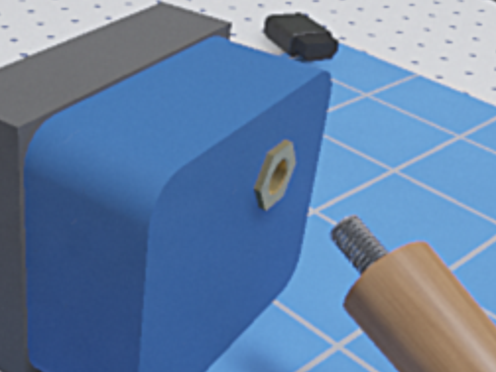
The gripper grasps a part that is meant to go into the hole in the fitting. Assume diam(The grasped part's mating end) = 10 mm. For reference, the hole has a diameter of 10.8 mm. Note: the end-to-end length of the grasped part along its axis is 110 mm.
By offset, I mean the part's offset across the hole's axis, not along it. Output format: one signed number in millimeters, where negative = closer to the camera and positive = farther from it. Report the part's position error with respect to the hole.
-10.4

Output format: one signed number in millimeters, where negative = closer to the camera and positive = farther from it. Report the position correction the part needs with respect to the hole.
10.4

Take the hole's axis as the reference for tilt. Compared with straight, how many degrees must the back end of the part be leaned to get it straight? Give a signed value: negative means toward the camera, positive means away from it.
+13°

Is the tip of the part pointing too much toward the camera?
No

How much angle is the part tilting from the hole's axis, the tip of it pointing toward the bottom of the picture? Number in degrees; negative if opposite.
-25

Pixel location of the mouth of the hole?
(278, 176)

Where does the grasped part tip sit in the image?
(343, 226)

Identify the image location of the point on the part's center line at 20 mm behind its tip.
(390, 282)

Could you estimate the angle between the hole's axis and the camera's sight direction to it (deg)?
70

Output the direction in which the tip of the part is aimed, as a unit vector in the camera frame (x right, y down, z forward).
[-0.47, -0.67, 0.57]

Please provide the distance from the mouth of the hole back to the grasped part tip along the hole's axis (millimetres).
26.3

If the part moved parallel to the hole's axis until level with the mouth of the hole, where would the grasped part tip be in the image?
(258, 192)

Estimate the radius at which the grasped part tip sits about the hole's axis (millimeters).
12.2
